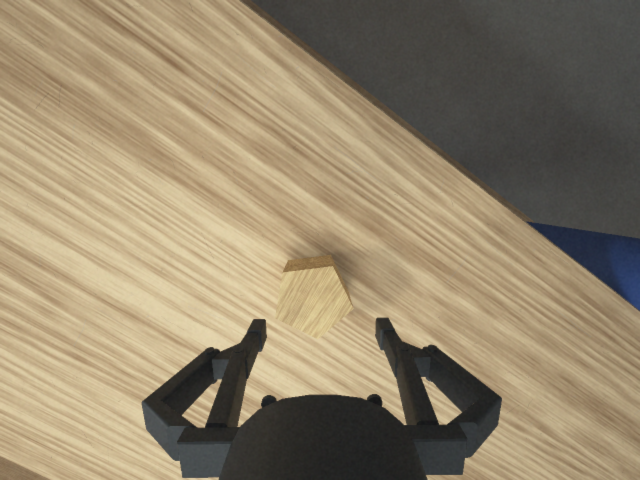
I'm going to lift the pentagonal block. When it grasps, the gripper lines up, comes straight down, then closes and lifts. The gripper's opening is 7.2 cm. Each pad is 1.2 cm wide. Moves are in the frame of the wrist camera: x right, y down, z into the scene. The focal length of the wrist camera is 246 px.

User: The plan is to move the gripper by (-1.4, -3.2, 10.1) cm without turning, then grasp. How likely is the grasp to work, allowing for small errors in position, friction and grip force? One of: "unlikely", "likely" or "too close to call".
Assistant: likely

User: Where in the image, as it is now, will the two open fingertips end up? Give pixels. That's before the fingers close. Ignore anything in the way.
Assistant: (274, 264) and (341, 263)

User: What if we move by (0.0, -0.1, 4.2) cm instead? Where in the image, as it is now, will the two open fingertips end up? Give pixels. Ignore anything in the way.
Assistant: (277, 308) and (363, 307)

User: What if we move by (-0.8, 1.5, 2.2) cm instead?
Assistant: (262, 338) and (358, 337)

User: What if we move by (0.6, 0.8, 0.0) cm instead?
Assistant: (275, 340) and (384, 339)

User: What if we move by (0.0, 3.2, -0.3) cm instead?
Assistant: (265, 379) and (376, 377)

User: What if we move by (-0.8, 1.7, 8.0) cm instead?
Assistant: (276, 316) and (349, 315)

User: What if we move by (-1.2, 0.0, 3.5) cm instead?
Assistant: (261, 312) and (350, 311)

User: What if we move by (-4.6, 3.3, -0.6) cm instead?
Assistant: (192, 383) and (305, 381)

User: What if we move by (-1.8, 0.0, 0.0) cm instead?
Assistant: (238, 328) and (347, 327)
